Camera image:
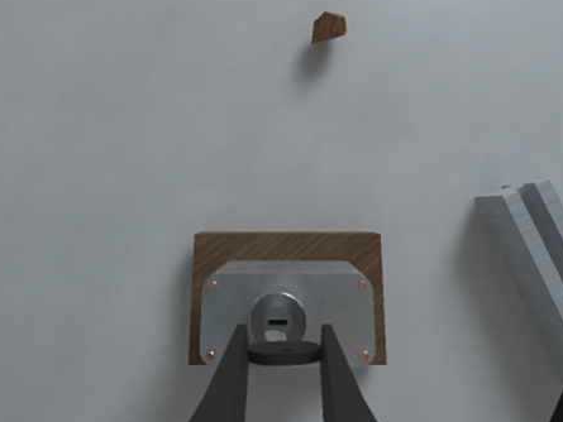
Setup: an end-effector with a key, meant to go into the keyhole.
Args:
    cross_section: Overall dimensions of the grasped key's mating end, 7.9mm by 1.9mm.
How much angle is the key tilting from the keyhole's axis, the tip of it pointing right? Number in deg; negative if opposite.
-6

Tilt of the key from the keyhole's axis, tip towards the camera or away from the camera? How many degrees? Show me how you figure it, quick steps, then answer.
Tip at (273, 333)
50 mm back along its center line: (287, 357)
If it were straight, that would be at (265, 401)
The difference has a component of 43.6 px towards the camera
At about 3.89 px/mm, that's 43.6 / 3.89 = 11.2 mm
Its tail end leans asin(11.2 / 50) = 13° that way, so its tip points away from the camera
Answer: 13 deg away

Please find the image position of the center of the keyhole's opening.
(277, 322)

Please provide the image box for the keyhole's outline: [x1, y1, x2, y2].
[268, 319, 286, 325]

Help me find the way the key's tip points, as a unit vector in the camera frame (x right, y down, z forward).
[-0.12, 0.37, 0.92]

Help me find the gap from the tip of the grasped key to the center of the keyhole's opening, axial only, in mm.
11.0

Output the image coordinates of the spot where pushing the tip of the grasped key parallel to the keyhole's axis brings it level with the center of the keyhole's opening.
(274, 324)

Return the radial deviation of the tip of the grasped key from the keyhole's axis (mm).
1.7
